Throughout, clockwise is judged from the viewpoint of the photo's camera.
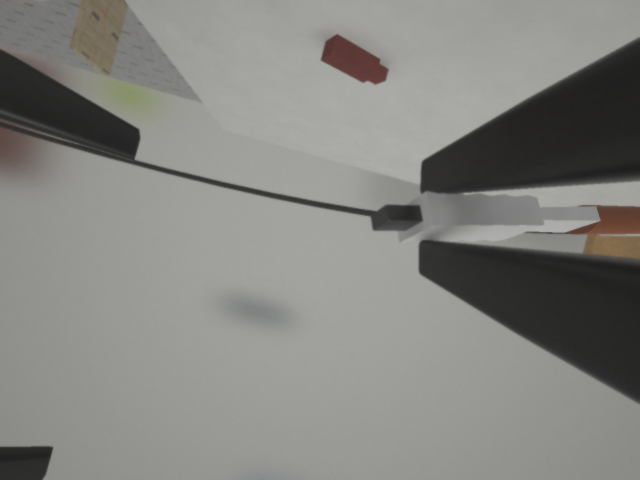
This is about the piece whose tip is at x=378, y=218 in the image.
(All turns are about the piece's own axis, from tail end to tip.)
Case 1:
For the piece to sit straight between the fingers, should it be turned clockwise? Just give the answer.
yes
